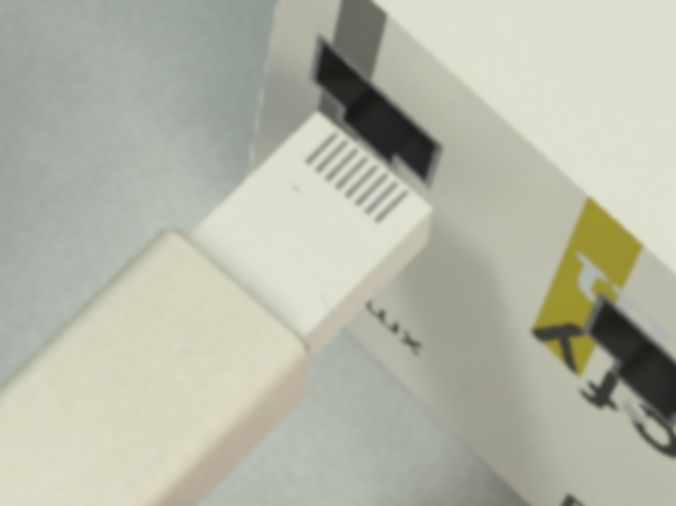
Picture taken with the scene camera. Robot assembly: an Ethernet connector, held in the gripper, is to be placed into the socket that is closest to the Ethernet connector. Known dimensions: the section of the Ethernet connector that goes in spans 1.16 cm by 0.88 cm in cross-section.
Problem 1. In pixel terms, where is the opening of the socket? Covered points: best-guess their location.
(374, 111)
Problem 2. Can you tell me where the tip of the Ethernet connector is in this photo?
(374, 175)
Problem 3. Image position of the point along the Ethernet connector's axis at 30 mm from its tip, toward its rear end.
(99, 446)
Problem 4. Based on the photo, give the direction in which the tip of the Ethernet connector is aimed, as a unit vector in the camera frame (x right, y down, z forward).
[0.71, -0.65, 0.28]
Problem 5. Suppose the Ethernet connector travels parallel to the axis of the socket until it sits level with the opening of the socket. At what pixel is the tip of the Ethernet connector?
(412, 141)
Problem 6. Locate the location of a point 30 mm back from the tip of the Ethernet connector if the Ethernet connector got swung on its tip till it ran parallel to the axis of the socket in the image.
(88, 431)
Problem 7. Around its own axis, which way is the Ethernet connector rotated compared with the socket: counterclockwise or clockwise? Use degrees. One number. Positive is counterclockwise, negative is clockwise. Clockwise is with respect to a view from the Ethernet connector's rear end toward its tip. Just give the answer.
2
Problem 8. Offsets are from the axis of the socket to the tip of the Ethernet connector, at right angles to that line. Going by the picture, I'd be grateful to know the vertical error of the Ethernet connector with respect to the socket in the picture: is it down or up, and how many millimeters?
Down, 4 mm
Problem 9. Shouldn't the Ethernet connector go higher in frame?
Yes
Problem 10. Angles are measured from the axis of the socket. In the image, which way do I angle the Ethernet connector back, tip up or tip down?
Tip down
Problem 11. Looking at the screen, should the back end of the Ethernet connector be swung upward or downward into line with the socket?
upward
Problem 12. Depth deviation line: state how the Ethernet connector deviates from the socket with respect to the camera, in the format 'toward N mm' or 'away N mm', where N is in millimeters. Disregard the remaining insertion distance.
toward 1 mm
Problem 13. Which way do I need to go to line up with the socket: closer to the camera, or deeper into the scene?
Deeper into the scene.
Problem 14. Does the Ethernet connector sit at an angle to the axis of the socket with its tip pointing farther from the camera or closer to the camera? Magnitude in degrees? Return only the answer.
closer, 1°
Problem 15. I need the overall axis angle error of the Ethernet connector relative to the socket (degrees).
3°
